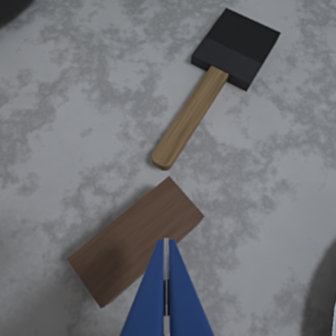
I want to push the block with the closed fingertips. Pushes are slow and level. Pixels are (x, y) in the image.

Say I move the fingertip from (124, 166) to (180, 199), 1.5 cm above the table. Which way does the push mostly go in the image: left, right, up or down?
right

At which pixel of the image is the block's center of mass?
(140, 239)

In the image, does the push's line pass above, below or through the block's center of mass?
Above it

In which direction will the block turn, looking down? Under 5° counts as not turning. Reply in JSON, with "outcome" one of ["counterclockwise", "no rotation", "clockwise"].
{"outcome": "clockwise"}
